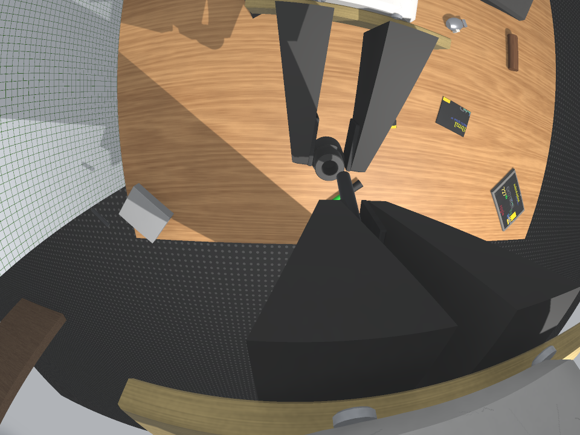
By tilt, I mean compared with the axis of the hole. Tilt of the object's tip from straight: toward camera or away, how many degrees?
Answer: Toward, 11°
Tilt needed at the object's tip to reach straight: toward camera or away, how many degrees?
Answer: Away, 11°
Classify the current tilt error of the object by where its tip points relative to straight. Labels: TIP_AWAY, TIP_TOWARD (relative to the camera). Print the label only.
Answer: TIP_TOWARD
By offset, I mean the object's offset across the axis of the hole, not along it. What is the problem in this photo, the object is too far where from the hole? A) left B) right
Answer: B
